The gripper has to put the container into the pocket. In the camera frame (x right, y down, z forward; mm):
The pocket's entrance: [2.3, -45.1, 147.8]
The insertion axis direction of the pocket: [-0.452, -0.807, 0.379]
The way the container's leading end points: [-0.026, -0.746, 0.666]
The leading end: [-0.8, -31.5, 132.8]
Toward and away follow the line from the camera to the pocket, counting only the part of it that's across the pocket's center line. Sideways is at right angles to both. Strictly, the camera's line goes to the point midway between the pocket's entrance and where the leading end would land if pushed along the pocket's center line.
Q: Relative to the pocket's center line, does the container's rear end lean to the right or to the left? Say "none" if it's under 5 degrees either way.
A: left
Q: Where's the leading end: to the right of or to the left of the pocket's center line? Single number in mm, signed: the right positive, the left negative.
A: -7.6
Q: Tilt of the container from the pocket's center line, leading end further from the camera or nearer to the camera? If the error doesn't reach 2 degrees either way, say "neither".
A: further
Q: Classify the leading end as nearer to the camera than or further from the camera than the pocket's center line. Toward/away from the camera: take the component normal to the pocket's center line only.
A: nearer
